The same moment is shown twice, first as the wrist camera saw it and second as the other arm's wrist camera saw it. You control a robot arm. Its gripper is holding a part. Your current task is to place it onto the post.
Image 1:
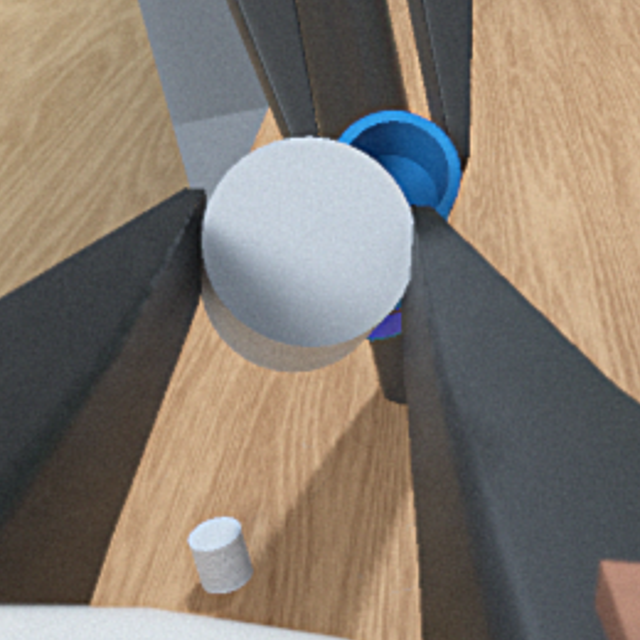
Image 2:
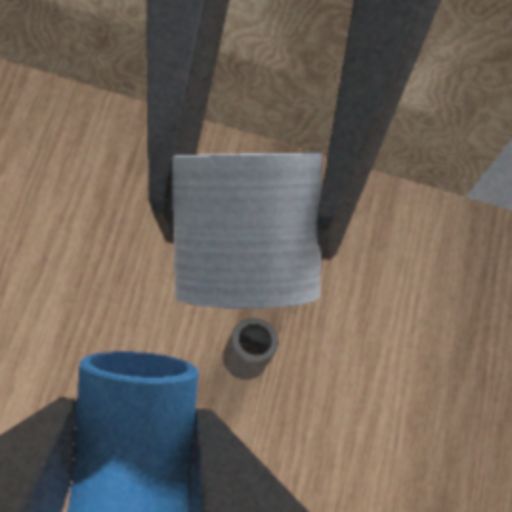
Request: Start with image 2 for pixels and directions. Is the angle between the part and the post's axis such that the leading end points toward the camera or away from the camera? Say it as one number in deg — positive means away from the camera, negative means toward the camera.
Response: -1
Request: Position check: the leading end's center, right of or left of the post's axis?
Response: right
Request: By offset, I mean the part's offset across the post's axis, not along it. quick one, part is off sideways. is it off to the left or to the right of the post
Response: to the right
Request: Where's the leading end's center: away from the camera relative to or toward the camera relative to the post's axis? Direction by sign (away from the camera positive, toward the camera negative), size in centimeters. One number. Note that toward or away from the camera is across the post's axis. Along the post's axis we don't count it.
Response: 1.56
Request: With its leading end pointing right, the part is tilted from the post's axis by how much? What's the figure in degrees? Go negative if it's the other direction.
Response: 5
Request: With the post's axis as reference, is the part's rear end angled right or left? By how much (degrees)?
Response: 5° left
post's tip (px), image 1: (395, 172)
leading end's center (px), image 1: (293, 279)
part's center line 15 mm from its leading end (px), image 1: (302, 256)
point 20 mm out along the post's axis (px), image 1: (404, 129)
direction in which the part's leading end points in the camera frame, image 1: [-0.11, 0.27, 0.96]
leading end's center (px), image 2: (246, 297)
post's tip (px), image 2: (139, 364)
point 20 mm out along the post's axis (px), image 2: (148, 240)
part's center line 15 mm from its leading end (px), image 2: (246, 210)
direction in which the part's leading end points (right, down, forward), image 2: [0.02, 0.98, 0.19]
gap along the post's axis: 0.98 cm
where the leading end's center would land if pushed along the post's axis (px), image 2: (241, 352)
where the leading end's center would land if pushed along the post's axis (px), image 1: (294, 293)
